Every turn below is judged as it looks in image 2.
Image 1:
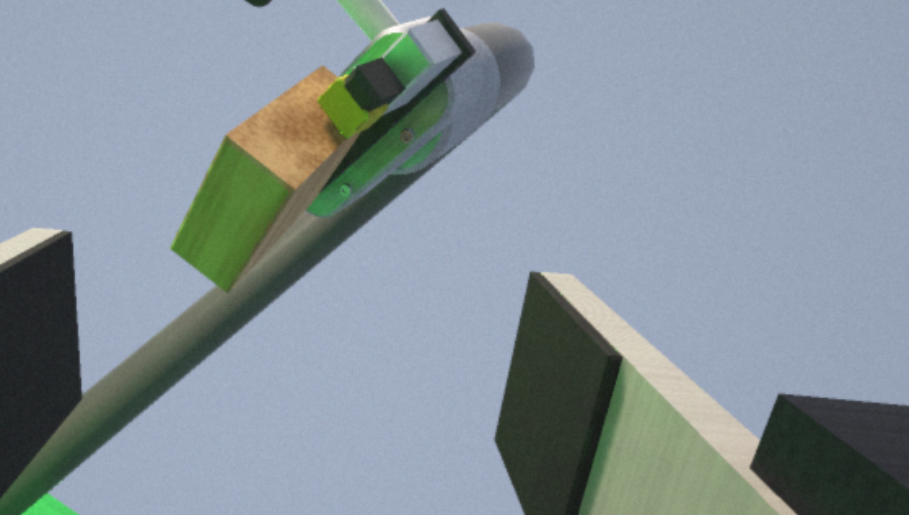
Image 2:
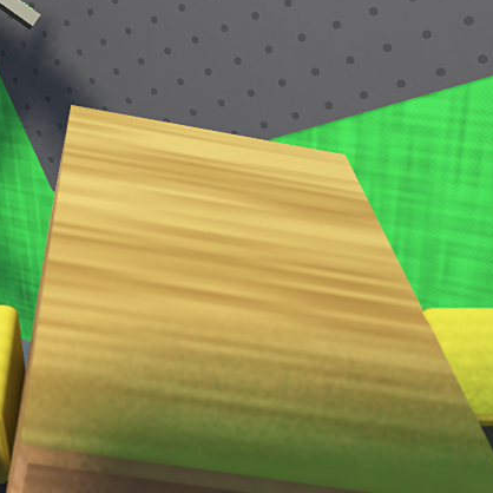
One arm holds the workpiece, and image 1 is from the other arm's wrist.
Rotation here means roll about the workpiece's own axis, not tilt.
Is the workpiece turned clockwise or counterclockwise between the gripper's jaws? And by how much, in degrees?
Clockwise, 11°
